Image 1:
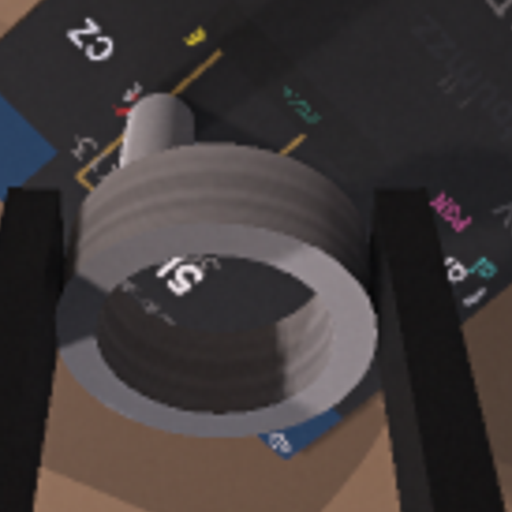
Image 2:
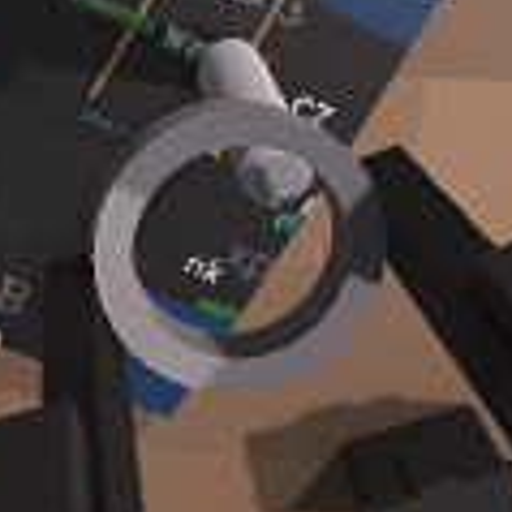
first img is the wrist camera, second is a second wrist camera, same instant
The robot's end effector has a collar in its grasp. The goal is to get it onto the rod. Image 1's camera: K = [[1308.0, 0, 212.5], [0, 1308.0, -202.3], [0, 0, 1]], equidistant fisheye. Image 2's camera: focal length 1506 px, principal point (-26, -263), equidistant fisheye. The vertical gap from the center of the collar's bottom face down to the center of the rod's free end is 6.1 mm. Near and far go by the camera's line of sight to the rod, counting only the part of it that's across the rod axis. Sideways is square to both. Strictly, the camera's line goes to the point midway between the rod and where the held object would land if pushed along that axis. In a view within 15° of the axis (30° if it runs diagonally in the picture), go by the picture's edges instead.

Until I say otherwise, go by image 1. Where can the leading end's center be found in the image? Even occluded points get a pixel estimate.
(219, 257)
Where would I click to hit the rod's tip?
(148, 234)
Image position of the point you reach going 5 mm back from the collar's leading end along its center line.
(217, 298)
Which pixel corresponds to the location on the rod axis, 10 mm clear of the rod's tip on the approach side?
(141, 283)
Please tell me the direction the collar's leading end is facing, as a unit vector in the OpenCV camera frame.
[0.04, -0.40, 0.92]
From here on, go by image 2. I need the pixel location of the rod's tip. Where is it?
(280, 177)
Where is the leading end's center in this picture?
(230, 234)
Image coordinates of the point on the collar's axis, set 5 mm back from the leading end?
(235, 243)
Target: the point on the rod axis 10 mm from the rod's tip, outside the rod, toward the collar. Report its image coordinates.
(301, 224)
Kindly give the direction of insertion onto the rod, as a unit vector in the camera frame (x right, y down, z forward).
[-0.01, -0.15, 0.99]
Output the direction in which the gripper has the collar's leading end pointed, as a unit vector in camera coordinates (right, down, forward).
[0.06, 0.15, 0.99]
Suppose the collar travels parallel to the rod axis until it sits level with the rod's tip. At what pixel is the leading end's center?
(219, 205)
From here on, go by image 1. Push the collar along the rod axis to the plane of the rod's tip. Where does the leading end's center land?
(219, 227)
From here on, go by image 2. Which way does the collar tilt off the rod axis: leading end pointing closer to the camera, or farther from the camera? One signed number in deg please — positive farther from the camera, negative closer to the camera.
18
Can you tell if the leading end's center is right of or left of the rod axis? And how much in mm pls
6.4 mm left
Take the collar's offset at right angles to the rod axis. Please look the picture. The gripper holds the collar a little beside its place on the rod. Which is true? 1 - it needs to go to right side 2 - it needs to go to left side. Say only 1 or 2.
1
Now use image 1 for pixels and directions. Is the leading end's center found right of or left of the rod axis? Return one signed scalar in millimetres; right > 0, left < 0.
6.3
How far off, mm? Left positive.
-6.3 mm
